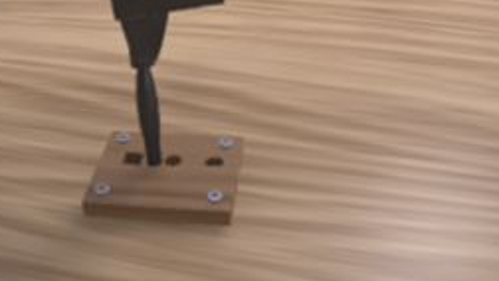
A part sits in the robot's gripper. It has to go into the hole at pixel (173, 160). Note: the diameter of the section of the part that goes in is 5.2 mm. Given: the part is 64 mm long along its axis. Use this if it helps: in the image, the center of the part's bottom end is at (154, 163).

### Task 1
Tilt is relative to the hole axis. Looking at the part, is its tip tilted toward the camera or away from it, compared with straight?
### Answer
toward
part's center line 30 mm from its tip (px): (144, 79)
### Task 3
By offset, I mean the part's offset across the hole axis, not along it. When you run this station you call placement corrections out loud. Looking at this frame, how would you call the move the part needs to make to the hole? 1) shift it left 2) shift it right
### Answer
2
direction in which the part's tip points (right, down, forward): [0.05, 0.89, 0.45]
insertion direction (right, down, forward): [0.02, 0.81, 0.59]
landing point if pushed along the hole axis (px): (154, 164)
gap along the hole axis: 0.6 mm
